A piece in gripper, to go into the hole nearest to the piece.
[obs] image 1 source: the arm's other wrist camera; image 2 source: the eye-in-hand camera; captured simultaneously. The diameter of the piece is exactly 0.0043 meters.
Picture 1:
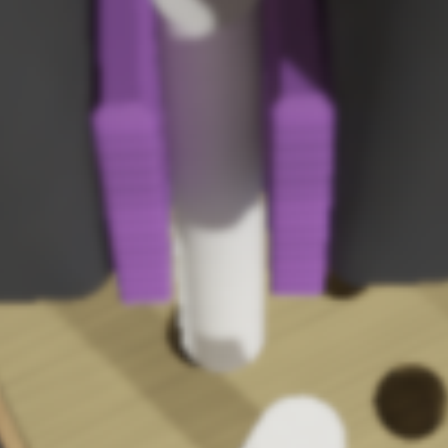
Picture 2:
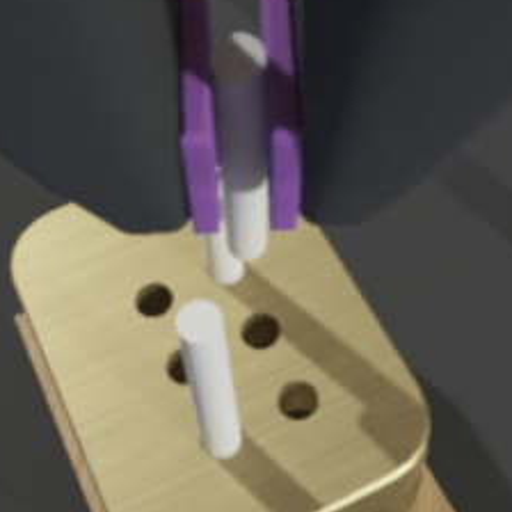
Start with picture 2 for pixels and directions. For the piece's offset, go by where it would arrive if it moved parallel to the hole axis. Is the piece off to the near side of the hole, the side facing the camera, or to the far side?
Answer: far
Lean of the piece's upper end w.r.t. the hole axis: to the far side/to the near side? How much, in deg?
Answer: 12 degrees to the near side
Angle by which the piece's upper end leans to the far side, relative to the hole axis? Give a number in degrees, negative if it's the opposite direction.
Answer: -12
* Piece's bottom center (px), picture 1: (222, 333)
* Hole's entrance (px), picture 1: (203, 329)
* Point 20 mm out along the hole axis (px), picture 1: (211, 286)
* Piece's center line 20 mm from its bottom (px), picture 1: (216, 194)
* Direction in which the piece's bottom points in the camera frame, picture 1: [0.02, 0.47, 0.88]
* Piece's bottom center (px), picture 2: (245, 241)
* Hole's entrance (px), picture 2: (260, 331)
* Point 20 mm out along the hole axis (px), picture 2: (250, 240)
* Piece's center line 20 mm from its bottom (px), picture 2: (242, 169)
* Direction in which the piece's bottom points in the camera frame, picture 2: [0.02, 0.47, 0.88]
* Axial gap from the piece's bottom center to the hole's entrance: 0.0164 m
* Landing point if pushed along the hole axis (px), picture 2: (254, 315)
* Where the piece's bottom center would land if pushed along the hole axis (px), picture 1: (214, 363)
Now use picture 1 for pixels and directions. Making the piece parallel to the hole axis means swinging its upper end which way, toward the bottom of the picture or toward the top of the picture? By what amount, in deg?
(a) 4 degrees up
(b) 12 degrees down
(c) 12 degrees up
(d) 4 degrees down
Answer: b
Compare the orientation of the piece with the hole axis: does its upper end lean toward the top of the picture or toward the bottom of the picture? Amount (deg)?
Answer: 12 degrees up
